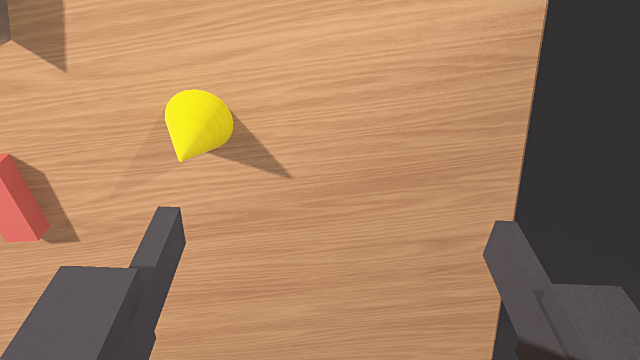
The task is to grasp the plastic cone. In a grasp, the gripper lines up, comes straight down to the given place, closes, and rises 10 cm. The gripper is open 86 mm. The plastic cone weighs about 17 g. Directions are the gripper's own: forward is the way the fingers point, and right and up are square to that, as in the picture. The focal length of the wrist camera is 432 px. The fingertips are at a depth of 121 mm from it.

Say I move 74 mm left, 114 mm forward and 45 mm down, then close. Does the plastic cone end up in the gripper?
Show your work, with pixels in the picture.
Open fingertips: (110, 144) and (267, 151)
Their height above the table: 25 mm
Way in: clear.
The fingers overlap it by 18 mm from their tips.
Width at the pads: 17 mm
Once gripped, the pads press on it about 25° from head-on.
Weight: about 17 g
Center of mass: (194, 130), 2 mm horizontally from the middle of where it's gripped
The pads can hold that.
Answer: Yes
